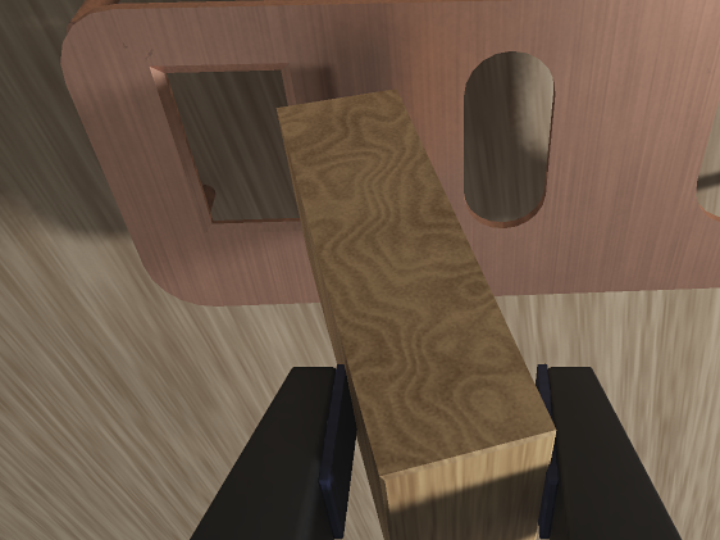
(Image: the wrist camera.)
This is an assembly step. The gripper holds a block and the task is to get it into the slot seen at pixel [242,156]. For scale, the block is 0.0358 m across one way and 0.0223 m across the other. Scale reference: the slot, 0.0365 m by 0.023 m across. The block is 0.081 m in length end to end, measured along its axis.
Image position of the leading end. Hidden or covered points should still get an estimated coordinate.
(348,178)

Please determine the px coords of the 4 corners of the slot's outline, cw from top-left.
(162,76), (280,73), (309,223), (211,227)

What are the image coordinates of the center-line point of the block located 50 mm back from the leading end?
(411,360)

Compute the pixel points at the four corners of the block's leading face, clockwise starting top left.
(279,108), (393,90), (404,234), (309,253)

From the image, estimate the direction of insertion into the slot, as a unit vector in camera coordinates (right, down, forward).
[-0.05, -0.75, 0.65]

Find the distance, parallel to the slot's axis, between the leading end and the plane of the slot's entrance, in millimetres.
14.1 mm

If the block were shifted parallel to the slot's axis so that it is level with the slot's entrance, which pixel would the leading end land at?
(351,140)

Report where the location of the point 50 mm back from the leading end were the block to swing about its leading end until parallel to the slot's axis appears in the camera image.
(332,359)

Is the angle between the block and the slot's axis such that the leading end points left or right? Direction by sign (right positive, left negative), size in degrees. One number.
-15

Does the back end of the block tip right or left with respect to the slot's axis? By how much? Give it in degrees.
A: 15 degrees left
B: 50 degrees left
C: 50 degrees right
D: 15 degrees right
D

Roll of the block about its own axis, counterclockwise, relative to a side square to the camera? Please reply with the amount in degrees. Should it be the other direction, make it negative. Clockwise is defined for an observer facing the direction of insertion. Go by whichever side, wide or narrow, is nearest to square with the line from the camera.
-9

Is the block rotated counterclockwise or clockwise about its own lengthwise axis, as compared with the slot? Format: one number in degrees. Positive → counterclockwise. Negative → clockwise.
0

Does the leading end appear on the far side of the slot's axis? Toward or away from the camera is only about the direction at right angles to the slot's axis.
no

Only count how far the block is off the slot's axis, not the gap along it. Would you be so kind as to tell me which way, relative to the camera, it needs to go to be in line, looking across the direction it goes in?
Away from the camera

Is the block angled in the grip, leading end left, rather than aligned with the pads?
yes
